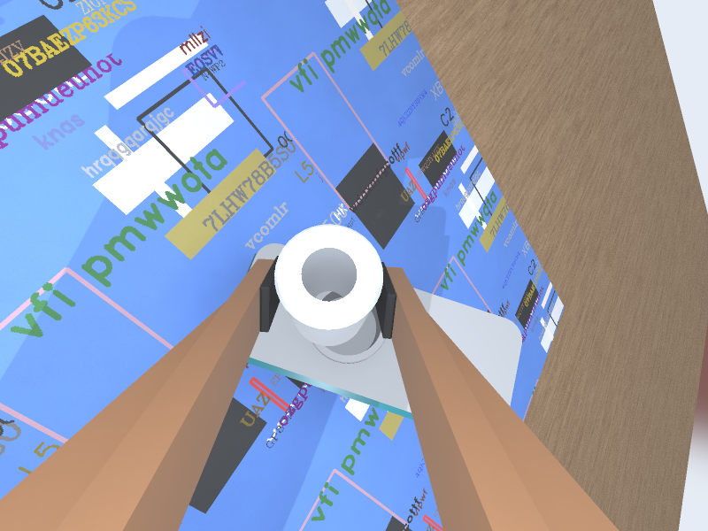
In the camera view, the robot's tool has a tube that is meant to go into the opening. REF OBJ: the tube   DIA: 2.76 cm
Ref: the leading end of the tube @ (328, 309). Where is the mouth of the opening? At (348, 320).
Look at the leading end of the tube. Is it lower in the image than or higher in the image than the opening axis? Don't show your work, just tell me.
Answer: higher

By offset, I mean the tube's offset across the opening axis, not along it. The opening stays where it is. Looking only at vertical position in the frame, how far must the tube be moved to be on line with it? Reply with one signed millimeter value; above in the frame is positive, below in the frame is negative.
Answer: -2.5 mm

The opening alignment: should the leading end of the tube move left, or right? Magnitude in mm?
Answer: 8.1 mm right
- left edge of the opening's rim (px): (314, 320)
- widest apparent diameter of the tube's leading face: 72 px
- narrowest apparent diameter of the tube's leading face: 71 px
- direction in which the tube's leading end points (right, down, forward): [-0.04, 0.28, 0.96]
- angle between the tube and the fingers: 34°

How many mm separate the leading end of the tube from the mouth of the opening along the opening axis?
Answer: Hard to tell when looking along the axis: roughly 0 to 15 mm. A side view would help.
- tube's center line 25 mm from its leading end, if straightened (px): (329, 295)
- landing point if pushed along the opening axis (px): (328, 314)
